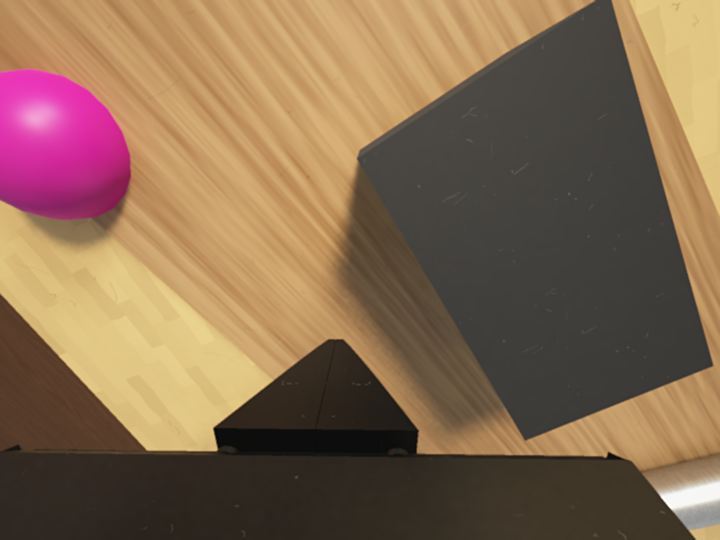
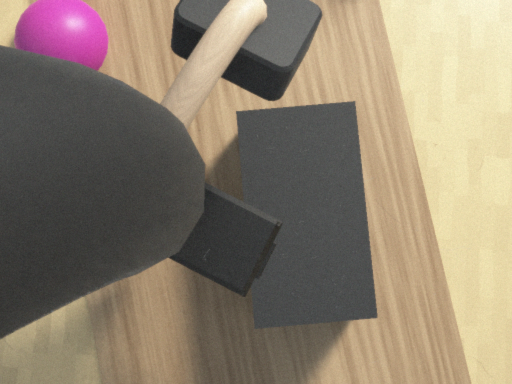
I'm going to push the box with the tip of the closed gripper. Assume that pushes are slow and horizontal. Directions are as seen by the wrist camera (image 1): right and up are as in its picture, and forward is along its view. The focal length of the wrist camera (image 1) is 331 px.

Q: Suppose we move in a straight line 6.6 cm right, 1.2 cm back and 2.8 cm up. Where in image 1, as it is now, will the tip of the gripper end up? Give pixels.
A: [529, 274]

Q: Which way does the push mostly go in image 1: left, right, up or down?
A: right

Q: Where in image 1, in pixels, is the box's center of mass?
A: [515, 244]

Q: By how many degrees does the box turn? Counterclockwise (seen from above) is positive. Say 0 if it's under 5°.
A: 0

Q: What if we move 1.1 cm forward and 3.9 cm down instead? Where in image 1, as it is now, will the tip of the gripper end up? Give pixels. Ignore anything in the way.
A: [338, 437]

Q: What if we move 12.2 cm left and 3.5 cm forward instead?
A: [86, 331]

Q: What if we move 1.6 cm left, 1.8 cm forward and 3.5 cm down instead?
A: [301, 420]

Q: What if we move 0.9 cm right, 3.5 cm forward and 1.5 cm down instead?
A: [360, 363]

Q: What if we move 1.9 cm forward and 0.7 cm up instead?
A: [339, 321]

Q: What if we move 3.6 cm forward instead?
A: [341, 330]
